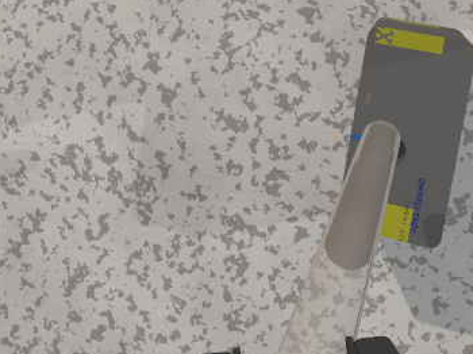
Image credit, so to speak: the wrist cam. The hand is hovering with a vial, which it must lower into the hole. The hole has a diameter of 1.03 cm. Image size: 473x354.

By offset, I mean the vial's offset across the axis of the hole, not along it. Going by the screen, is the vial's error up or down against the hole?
The error is up on the screen.
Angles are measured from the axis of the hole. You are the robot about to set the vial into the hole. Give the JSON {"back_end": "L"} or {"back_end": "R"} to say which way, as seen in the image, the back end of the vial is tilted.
{"back_end": "L"}
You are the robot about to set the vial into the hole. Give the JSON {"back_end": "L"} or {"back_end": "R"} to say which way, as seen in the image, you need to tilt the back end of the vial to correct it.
{"back_end": "R"}
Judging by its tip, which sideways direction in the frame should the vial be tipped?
Left
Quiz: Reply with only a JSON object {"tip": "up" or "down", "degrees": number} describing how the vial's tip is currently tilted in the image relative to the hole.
{"tip": "up", "degrees": 7}
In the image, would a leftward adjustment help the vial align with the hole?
No
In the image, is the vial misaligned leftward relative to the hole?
Yes
